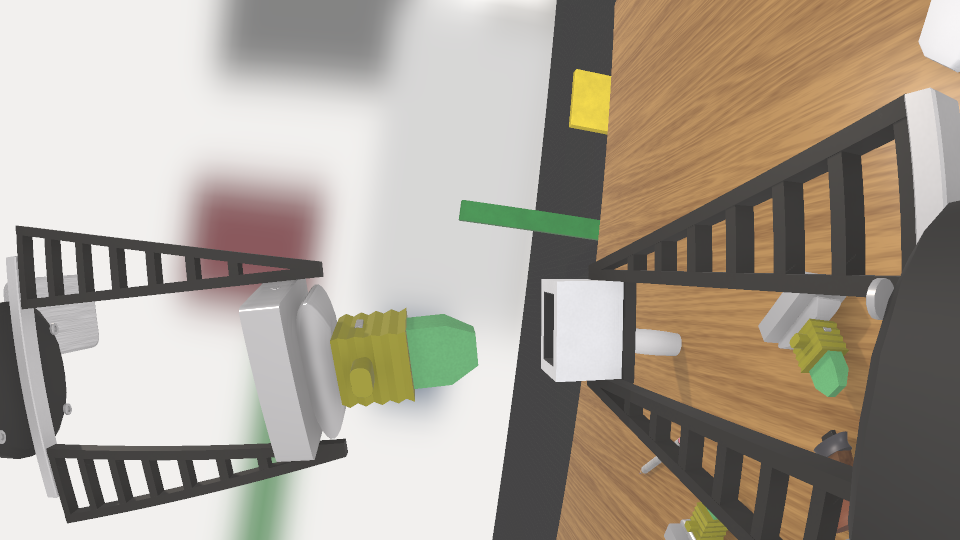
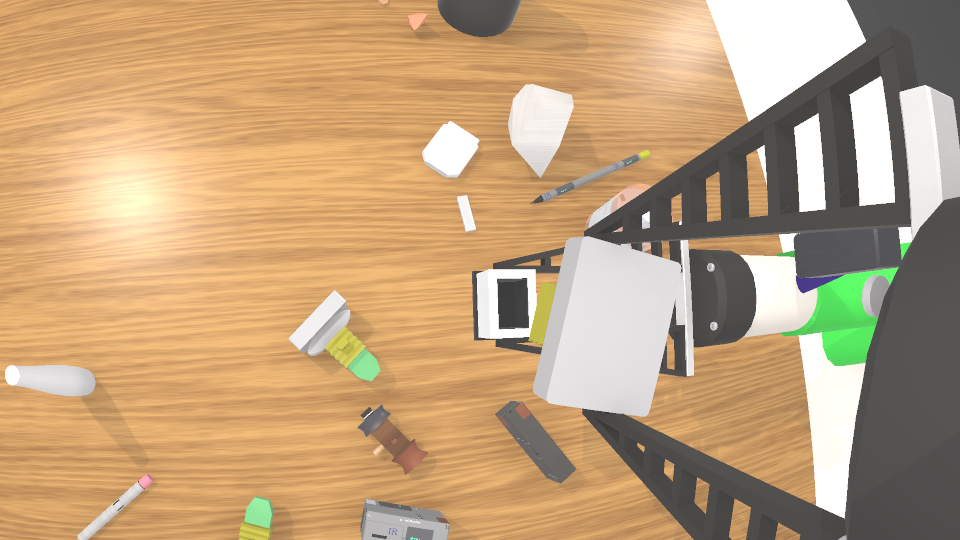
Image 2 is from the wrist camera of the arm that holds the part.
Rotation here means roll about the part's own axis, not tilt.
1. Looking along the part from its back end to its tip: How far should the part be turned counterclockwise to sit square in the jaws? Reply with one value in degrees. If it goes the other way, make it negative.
14
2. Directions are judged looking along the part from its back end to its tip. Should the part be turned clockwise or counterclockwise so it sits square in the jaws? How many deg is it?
14 deg counterclockwise
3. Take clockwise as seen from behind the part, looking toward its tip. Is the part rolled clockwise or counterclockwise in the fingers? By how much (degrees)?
14 deg clockwise
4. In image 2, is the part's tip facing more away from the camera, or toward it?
Away
